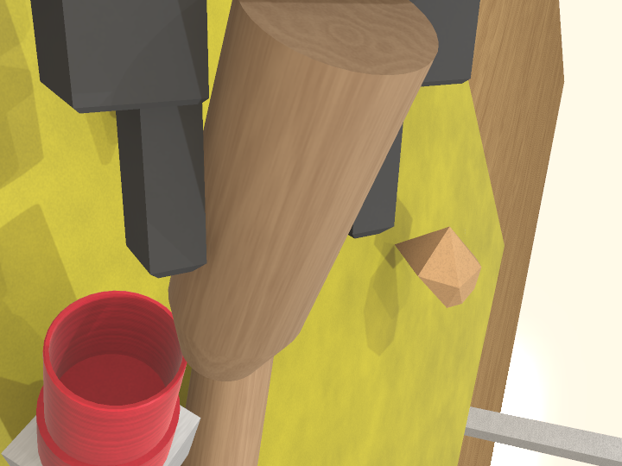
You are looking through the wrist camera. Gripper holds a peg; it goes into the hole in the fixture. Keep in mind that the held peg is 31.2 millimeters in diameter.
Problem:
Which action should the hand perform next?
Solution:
Shift the peg 24 mm left. Then slide it straight in.
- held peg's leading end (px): [222, 343]
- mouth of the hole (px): [118, 346]
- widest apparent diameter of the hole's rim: 134 px
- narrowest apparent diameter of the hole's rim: 111 px
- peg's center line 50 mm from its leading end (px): [273, 198]
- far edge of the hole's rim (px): [133, 295]
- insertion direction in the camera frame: [-0.26, 0.66, 0.71]
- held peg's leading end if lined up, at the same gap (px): [121, 322]
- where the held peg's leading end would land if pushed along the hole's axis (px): [215, 365]
